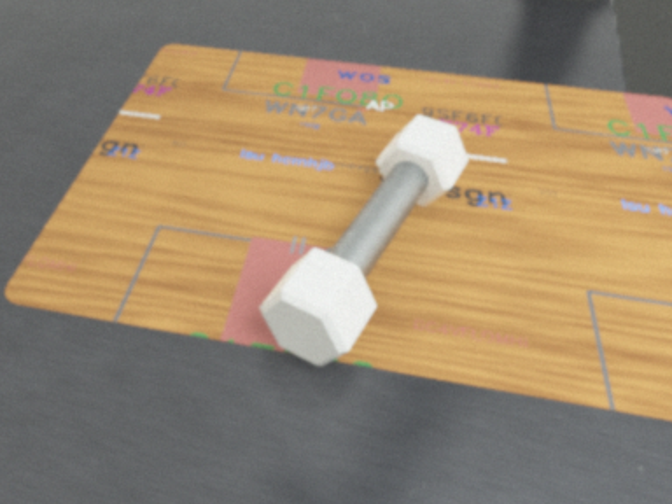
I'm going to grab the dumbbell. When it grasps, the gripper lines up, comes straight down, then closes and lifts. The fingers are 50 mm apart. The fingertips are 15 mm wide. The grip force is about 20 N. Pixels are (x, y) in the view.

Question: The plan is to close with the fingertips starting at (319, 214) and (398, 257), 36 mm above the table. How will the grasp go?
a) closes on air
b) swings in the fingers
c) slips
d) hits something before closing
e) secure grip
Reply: a
